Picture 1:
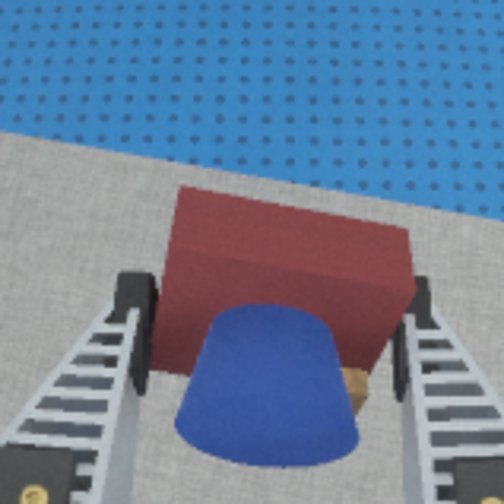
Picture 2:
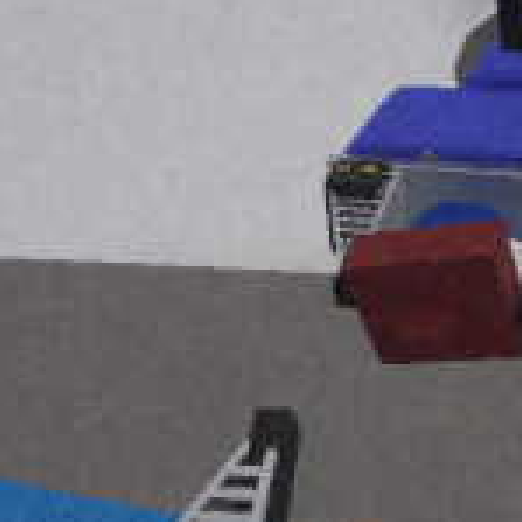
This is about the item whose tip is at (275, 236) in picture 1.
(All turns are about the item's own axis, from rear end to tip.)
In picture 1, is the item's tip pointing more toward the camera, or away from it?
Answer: Away
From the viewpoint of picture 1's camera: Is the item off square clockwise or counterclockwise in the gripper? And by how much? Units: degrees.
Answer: 13.6° clockwise
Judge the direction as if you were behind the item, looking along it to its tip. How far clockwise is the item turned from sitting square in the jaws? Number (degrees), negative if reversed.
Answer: 13.6
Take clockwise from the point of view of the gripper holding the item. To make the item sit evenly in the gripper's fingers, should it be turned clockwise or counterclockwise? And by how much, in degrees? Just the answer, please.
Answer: 13.6° counterclockwise
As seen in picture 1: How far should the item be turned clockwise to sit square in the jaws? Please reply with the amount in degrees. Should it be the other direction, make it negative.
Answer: -13.6
